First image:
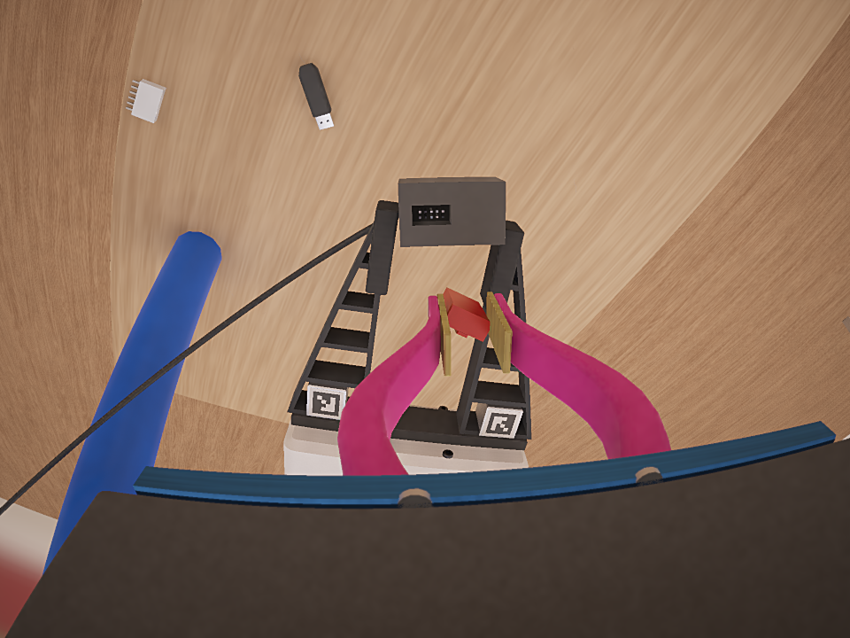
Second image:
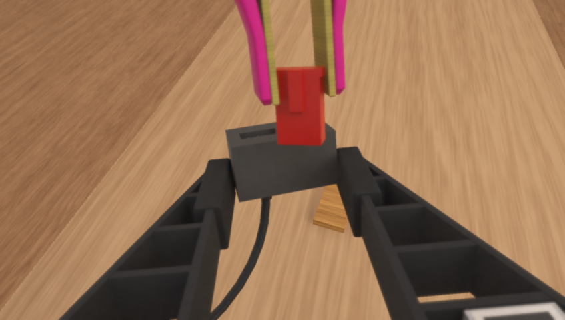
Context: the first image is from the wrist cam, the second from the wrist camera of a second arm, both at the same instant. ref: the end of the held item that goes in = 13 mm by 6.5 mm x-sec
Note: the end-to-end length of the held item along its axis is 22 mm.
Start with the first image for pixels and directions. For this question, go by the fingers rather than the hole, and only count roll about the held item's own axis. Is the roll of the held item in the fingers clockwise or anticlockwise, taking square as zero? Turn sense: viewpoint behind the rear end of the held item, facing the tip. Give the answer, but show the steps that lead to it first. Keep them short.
Across its tip, its midline runs from (454, 310) to (462, 294)
Square in the fingers, that would run from (458, 310) to (458, 293)
So it's rolled about 28° clockwise
=> clockwise
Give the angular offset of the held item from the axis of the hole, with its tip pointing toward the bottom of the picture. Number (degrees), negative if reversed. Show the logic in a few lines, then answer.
Tip at (458, 302)
20 mm back along its center line: (467, 321)
If it were straight, that would be at (464, 323)
The difference has a component of 1.8 px toward the top of the picture
At about 2.94 px/mm, that's 1.8 / 2.94 = 0.6 mm
Its rear end leans asin(0.6 / 20) = 2° that way, so its tip points toward the bottom of the picture
=> 2
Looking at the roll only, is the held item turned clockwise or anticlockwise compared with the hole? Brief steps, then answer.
Across its tip, its midline runs from (454, 310) to (462, 294)
Matched to the hole, that would run from (458, 310) to (458, 293)
So it's rolled about 28° clockwise
=> clockwise
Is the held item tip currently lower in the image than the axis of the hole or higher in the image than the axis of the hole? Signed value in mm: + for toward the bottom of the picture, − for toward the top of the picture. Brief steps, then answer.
Tip at (458, 302), hole at (431, 215)
Gap along the axis ≈ 4.7 mm
Pushed straight in, it lands at (457, 297)
Its miss has a component of 83.0 px toward the bottom of the picture
Scale that way ≈ 2.73 px/mm
Offset = 83.0 / 2.73 = 30.4 mm
=> 30.4
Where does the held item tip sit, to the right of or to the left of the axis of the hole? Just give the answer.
right
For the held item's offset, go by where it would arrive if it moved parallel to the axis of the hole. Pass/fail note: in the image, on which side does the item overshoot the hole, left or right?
Right
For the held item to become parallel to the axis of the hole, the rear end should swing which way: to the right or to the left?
left
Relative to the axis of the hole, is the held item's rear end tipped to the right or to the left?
right
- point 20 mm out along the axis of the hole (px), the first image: (434, 225)
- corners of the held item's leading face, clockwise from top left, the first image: (446, 286), (478, 301), (470, 317), (438, 302)
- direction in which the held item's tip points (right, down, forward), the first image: [-0.08, -0.34, 0.94]
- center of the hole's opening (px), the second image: (258, 133)
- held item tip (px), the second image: (301, 142)
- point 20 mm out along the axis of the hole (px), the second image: (251, 78)
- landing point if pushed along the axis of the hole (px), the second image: (303, 157)
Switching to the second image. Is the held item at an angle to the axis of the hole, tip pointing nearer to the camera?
yes
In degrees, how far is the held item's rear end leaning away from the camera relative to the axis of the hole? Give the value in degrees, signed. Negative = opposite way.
2
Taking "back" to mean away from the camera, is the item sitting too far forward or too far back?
too far forward
